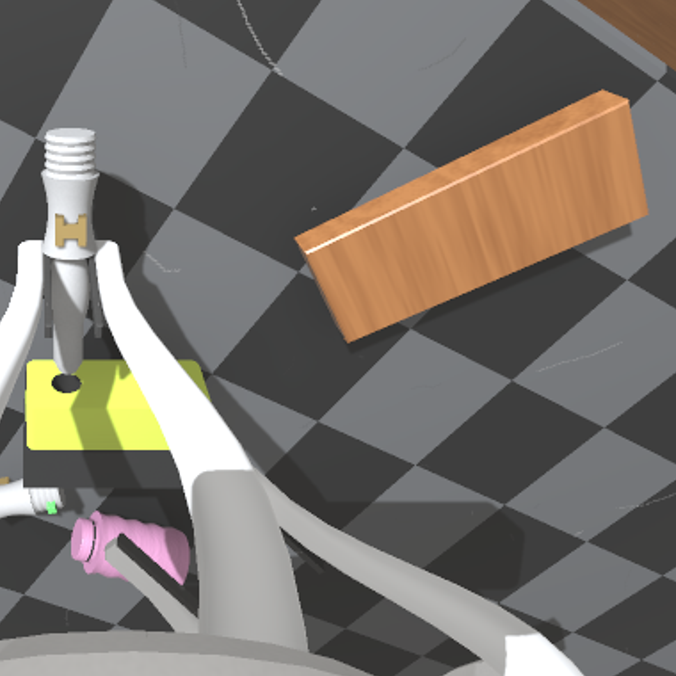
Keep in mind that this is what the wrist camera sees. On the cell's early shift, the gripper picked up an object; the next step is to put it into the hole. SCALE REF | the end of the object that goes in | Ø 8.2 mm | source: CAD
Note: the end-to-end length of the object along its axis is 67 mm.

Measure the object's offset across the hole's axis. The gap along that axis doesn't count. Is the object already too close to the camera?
Yes

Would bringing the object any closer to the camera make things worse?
Yes

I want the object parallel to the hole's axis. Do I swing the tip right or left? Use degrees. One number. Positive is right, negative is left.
-0.6

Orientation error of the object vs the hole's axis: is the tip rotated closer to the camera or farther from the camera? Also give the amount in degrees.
7.8 deg closer

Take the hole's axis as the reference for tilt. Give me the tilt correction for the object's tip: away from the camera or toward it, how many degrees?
Away from the camera, 7.8°

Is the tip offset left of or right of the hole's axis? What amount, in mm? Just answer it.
0 mm

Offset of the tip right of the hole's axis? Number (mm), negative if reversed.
0

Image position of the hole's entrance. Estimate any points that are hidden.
(66, 382)

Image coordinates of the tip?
(67, 369)

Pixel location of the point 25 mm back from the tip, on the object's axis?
(68, 289)

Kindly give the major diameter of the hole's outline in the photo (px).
29

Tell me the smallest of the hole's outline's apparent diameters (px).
20

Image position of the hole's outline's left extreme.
(51, 382)

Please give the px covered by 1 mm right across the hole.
3.4

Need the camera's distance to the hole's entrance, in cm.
19.6 cm

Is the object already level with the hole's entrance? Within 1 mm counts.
no

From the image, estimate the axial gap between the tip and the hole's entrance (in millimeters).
8

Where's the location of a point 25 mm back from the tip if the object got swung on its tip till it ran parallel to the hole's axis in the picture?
(69, 295)

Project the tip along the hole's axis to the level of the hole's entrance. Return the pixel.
(67, 391)
